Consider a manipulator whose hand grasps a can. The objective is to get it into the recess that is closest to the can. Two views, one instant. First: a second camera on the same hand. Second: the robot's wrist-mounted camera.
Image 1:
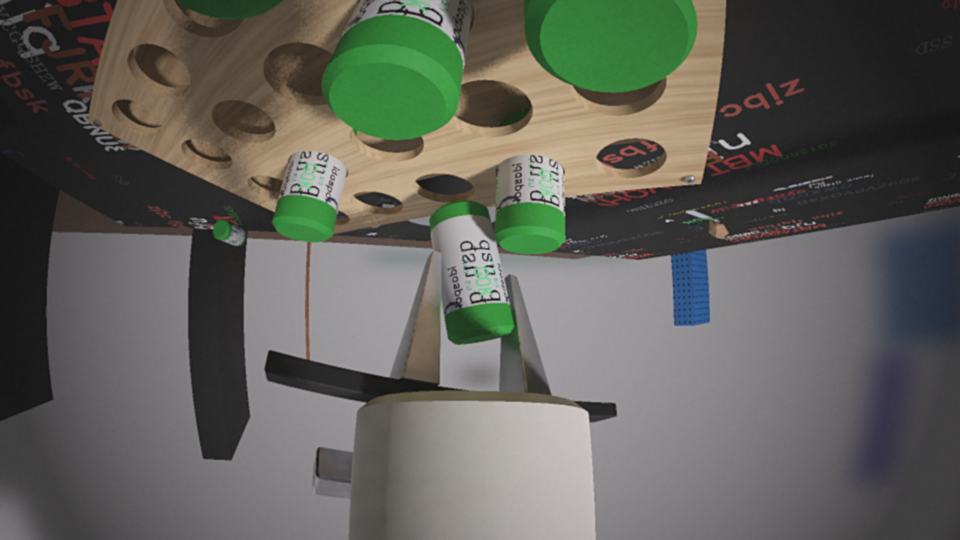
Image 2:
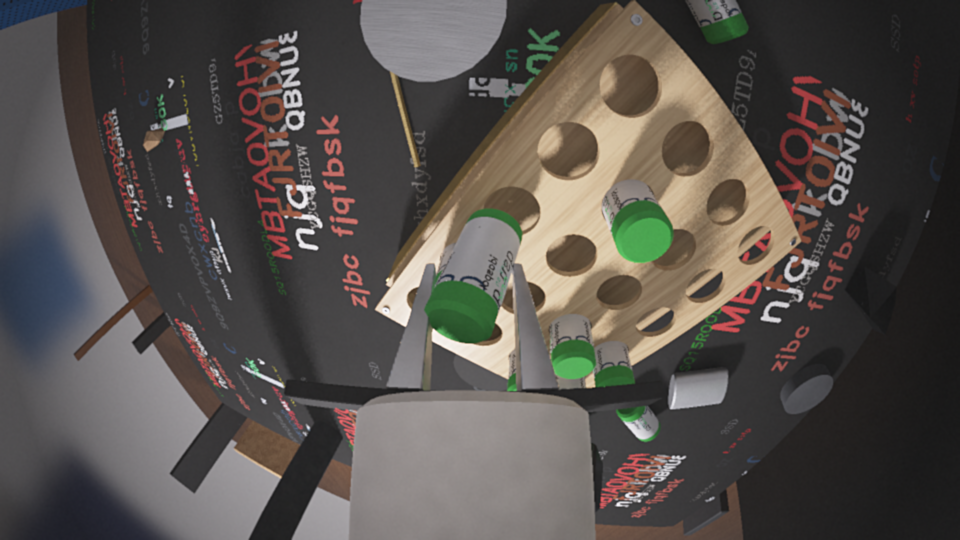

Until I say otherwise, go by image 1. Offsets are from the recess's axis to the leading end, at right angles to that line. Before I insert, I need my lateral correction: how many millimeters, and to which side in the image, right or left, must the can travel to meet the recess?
7 mm, left
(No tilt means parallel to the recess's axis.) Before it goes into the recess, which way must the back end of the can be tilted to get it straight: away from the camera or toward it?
The back end must be tilted 5° away from the camera.
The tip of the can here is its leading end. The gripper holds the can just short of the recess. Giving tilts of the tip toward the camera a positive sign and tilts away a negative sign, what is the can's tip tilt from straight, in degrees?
-5°
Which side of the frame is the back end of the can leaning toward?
Right
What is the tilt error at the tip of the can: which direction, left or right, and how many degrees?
Left, 14°
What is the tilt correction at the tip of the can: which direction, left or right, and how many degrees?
Right, 14°
